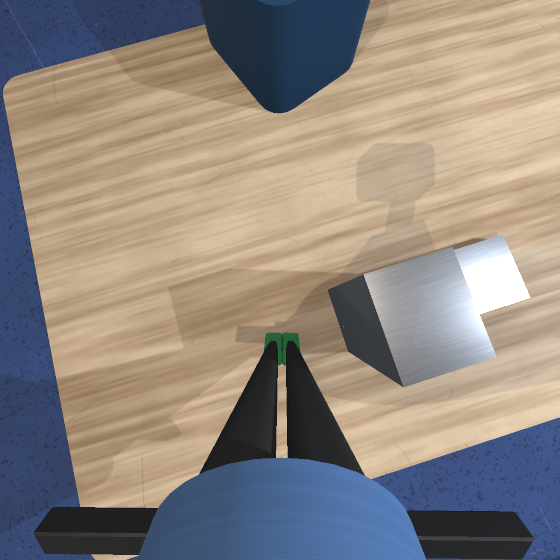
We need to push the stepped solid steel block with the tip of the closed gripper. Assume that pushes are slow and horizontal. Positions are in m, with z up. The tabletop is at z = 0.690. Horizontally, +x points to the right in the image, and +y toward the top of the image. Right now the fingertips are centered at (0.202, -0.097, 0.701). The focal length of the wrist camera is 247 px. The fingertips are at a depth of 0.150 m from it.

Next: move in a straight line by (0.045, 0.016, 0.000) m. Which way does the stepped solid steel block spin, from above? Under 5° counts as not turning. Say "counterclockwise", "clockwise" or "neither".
neither
